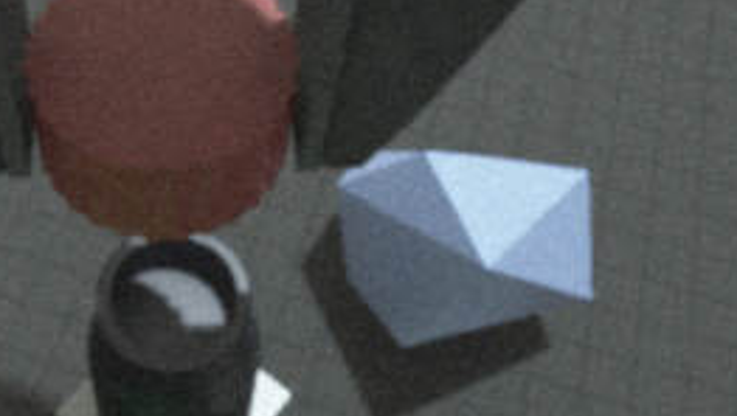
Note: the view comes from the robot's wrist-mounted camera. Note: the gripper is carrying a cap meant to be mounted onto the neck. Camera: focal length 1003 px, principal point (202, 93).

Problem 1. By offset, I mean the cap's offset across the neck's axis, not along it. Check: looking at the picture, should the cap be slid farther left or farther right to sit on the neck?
Farther right
